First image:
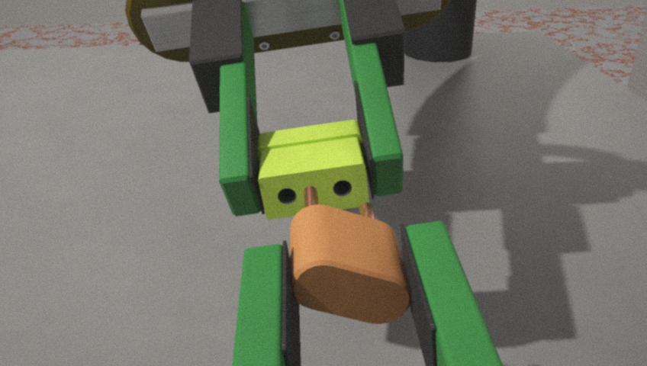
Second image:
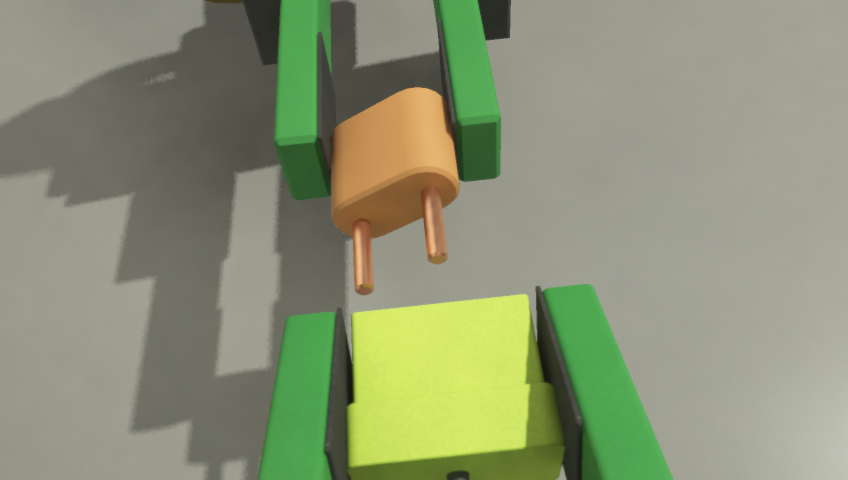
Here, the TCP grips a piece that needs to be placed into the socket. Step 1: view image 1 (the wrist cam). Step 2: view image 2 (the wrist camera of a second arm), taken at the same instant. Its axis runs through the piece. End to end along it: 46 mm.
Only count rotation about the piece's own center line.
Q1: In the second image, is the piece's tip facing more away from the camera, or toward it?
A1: Toward
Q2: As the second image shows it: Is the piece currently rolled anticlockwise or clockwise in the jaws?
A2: Anticlockwise
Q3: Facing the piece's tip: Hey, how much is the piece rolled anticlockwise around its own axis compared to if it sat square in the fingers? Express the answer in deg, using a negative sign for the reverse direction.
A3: 28
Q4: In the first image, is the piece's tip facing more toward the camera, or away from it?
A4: Away
